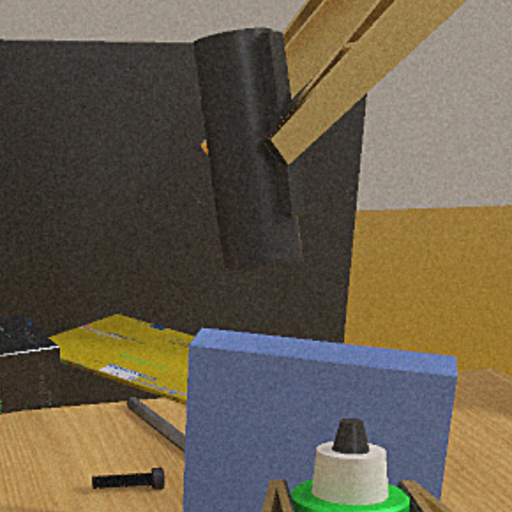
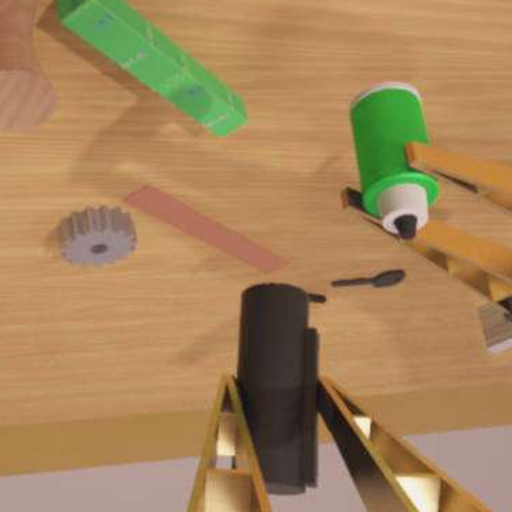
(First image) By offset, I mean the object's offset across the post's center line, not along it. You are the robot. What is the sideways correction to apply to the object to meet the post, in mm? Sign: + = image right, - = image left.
+17.3 mm
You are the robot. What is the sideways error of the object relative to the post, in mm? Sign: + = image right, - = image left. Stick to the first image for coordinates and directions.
-17.3 mm
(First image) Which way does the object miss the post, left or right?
left
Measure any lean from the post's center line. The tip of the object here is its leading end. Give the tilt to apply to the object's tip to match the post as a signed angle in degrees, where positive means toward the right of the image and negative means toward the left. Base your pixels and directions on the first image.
-9°
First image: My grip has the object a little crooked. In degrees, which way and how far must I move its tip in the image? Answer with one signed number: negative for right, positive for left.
9°
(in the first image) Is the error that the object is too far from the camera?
Yes
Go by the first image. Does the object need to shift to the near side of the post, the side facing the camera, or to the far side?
near
